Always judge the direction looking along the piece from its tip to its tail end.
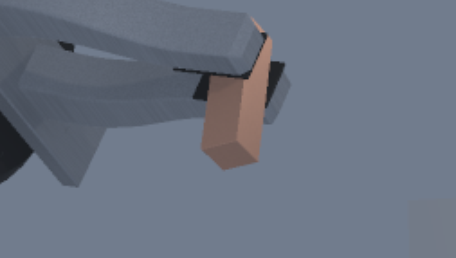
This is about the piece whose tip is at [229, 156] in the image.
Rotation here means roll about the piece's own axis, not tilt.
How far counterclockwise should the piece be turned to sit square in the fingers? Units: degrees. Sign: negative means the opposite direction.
-10
